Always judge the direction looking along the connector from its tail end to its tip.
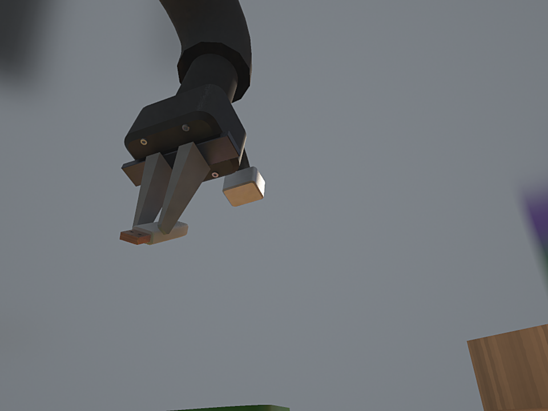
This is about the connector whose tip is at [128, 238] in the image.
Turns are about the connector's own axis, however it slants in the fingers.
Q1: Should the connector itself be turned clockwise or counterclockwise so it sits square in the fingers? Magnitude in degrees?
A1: 26.9° clockwise

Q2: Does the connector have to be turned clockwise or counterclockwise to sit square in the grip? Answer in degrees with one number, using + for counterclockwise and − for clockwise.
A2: -26.9
